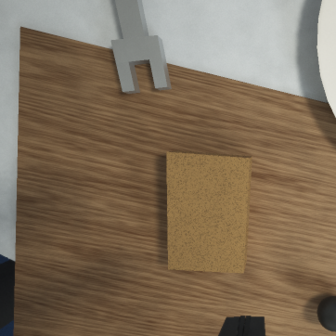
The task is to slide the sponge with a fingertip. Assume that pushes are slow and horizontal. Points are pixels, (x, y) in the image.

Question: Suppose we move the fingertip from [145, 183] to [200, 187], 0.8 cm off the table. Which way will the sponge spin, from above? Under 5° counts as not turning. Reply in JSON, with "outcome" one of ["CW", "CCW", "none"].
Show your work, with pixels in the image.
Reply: In the image, it goes mostly right.
The center of mass is at [210, 211].
The push's line passes above the center of mass.
Pushing right, above the center of mass, turns it clockwise.
Answer: {"outcome": "CW"}
